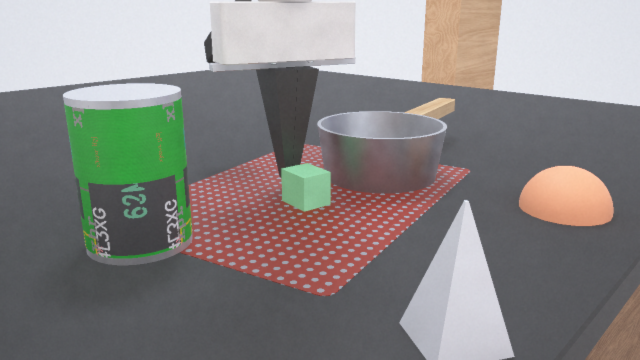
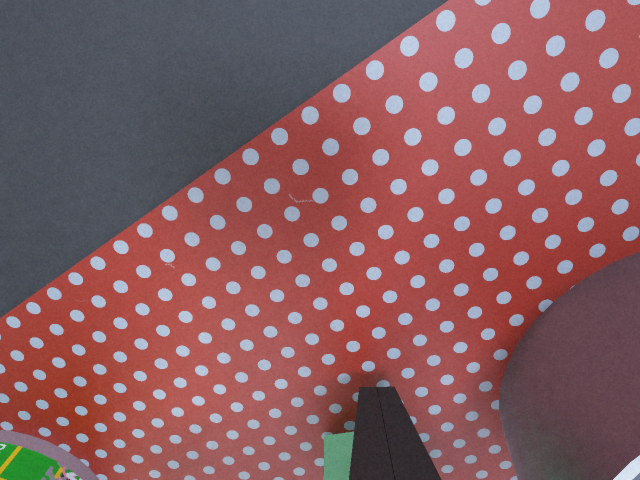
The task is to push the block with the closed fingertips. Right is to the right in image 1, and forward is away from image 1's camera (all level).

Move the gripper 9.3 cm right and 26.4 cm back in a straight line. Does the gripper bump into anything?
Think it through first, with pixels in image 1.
Path of the gripper's tip: (288, 179) to (456, 356)
Height above the table: 0.9 cm to 0.9 cm
After 1.0 cm, a finger hits the block at (304, 163).
Answer: Yes
